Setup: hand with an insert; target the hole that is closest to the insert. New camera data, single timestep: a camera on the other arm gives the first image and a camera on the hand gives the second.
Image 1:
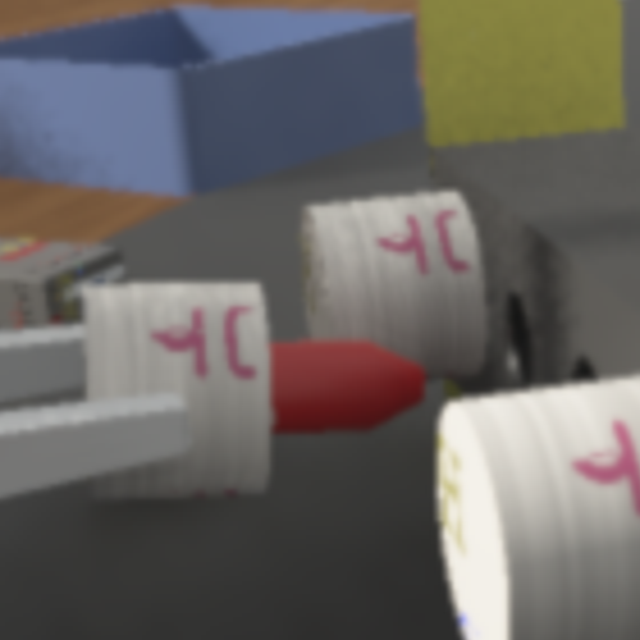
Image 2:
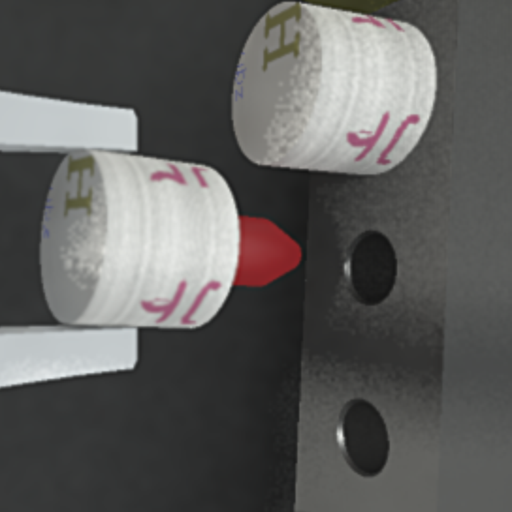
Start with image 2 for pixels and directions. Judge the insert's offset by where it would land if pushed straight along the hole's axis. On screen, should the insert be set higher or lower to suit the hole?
lower

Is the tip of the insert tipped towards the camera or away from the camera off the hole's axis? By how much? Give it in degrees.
5.8° away

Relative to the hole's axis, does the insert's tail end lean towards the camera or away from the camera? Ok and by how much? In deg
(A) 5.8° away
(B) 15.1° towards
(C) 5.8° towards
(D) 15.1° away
C

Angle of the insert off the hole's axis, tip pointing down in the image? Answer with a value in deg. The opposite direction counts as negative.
1.6

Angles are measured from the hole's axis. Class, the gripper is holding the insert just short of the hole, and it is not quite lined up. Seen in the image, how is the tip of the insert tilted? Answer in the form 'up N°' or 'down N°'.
down 1.6°

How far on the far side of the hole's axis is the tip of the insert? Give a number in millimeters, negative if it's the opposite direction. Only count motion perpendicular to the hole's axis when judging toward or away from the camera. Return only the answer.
5

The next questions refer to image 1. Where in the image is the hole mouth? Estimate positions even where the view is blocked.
(518, 340)

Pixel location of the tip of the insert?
(421, 384)

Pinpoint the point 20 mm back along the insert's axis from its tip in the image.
(262, 388)

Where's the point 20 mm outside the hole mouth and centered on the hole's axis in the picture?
(362, 360)

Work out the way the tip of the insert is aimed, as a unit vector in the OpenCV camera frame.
[0.97, -0.03, 0.24]

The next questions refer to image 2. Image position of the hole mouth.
(369, 267)

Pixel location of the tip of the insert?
(291, 255)

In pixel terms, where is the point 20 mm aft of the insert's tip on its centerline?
(192, 246)

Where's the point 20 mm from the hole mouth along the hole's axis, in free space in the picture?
(268, 263)

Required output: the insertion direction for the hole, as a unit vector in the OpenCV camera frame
[0.95, 0.05, 0.31]

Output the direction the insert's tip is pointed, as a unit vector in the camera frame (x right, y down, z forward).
[0.91, 0.08, 0.40]

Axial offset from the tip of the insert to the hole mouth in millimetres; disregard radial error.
13 mm

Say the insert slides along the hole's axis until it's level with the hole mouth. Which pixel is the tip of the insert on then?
(352, 258)

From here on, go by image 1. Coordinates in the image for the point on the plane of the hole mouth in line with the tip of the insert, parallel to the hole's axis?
(516, 372)
